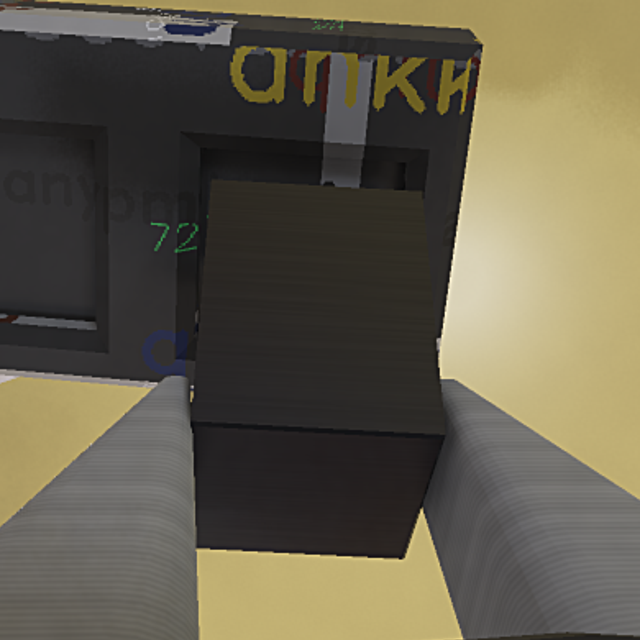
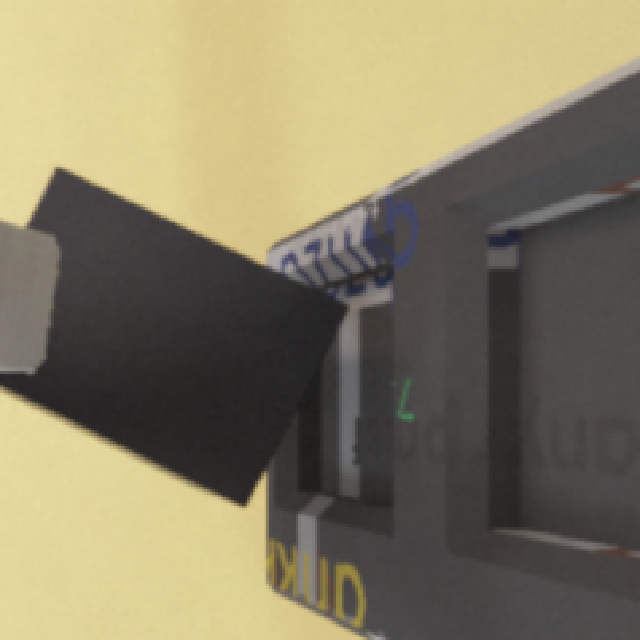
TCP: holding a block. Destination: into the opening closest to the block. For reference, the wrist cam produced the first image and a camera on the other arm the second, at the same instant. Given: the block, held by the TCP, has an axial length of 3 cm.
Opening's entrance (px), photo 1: [295, 260]
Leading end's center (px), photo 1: [307, 258]
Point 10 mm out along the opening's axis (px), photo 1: [290, 290]
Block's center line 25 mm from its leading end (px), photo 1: [307, 454]
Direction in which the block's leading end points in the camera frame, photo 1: [0.03, -0.79, 0.61]
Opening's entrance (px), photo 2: [325, 388]
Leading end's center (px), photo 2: [265, 409]
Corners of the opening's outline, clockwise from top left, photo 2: [281, 292], [381, 256], [381, 512], [281, 491]
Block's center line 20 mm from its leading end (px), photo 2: [89, 322]
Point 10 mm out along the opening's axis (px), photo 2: [225, 388]
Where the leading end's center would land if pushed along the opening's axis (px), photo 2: [318, 409]
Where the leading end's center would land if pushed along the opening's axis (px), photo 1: [309, 243]
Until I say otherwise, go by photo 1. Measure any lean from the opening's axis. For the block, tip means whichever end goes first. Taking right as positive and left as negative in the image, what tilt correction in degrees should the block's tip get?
6°
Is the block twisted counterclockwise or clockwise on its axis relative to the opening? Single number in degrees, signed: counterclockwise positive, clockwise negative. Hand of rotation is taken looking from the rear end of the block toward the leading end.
-1
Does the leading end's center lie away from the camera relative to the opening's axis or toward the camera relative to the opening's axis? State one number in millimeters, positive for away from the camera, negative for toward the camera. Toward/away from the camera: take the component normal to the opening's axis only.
-2.2
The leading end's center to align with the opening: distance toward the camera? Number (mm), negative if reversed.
-2.2
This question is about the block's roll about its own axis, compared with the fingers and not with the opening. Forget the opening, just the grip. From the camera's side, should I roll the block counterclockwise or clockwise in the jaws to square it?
clockwise
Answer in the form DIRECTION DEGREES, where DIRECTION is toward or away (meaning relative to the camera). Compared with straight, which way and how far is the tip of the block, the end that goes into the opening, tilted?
toward 27
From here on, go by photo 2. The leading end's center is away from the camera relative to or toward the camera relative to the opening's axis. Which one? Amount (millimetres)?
Away, 1.4 mm
